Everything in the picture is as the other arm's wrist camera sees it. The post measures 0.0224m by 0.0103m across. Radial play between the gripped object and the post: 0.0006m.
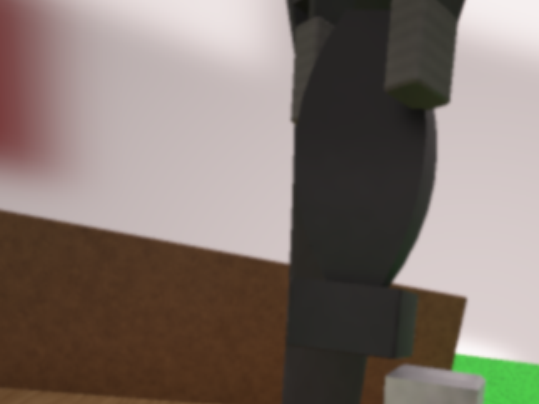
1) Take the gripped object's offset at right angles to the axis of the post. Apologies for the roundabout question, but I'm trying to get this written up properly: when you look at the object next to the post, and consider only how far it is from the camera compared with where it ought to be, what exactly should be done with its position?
Move it closer to the camera
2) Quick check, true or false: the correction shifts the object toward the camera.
True
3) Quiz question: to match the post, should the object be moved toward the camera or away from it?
Toward it
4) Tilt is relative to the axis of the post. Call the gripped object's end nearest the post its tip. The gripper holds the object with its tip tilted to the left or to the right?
The tip is tilted to the left.
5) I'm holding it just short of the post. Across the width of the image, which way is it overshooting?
To the left.
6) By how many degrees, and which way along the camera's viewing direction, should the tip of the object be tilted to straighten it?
7° away from the camera
